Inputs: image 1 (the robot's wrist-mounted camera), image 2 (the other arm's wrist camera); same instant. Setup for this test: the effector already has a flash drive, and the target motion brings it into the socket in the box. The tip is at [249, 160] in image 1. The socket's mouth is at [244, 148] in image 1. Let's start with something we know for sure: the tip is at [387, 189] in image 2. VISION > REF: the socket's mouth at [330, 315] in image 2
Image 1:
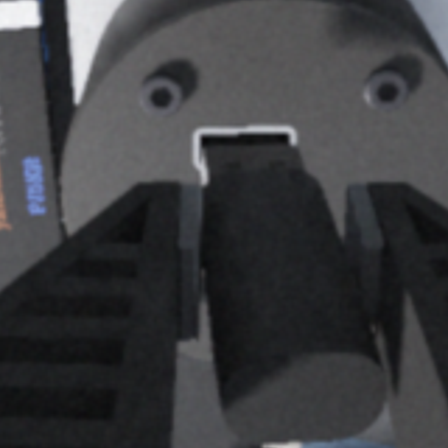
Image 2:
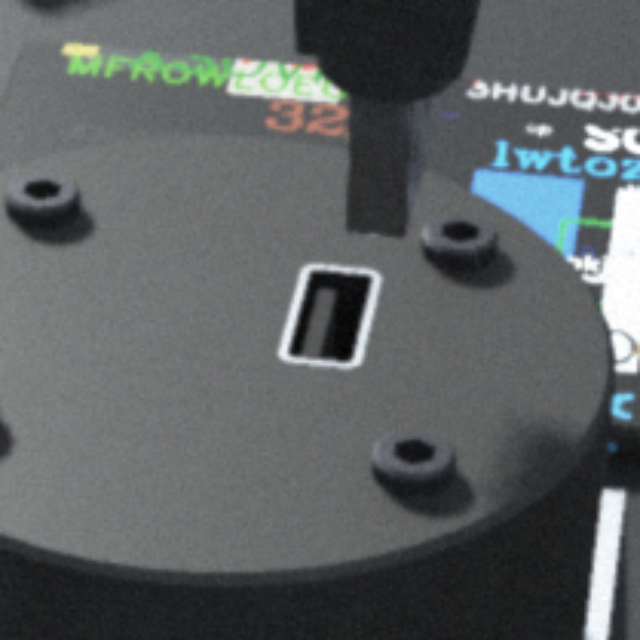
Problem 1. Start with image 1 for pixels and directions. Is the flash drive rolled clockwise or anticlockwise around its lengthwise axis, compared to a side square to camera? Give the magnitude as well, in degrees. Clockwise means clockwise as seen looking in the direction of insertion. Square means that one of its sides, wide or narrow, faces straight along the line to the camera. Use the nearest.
clockwise, 13°
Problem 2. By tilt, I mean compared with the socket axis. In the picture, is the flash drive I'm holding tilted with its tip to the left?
Yes
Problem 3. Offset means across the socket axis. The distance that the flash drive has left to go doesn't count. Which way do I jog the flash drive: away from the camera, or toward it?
away
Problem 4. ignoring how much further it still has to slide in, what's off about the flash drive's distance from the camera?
it's too close
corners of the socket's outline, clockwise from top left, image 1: [198, 133], [290, 130], [290, 164], [199, 166]
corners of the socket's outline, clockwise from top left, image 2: [310, 268], [374, 275], [352, 364], [285, 357]
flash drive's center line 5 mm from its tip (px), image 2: [390, 131]
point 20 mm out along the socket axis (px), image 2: [341, 78]
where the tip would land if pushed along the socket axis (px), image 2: [380, 323]
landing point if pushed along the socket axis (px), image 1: [247, 122]
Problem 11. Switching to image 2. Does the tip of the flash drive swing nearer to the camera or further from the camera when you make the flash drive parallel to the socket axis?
nearer
